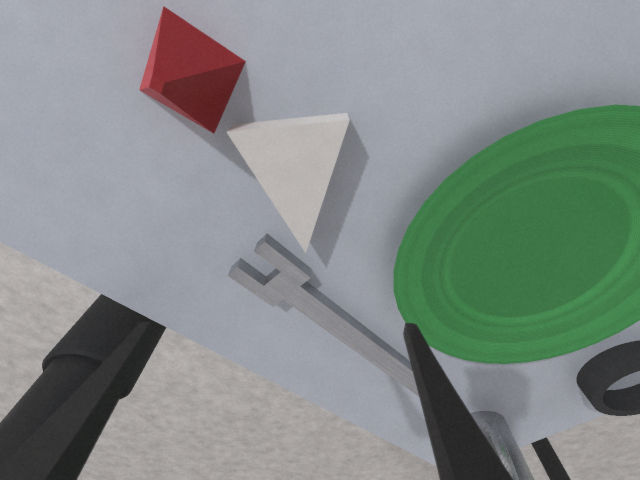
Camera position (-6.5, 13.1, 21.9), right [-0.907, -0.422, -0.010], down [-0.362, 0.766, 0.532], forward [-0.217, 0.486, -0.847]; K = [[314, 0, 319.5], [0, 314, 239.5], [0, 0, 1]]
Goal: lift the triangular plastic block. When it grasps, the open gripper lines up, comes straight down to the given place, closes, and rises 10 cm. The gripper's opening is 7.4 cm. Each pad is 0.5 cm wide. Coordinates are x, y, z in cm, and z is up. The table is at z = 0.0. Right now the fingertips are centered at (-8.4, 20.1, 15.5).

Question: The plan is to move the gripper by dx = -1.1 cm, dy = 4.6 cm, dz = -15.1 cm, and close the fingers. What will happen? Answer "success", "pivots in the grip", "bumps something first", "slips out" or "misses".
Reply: success

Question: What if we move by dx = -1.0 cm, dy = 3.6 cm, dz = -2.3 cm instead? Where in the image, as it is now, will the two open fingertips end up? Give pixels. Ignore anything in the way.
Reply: (188, 347) and (365, 348)

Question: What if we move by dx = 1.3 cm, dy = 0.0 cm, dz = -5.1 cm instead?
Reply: (176, 225) and (351, 226)

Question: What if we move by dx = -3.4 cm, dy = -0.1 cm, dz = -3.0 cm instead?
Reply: (276, 293) and (462, 293)

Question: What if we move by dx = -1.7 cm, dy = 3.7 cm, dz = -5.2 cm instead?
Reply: (223, 305) and (369, 306)

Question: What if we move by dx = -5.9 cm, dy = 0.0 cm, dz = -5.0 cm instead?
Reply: (330, 284) and (488, 284)

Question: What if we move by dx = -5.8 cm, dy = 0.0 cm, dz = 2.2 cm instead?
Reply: (332, 453) and (603, 455)

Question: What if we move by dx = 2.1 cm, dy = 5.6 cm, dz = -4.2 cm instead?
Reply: (130, 320) and (284, 320)
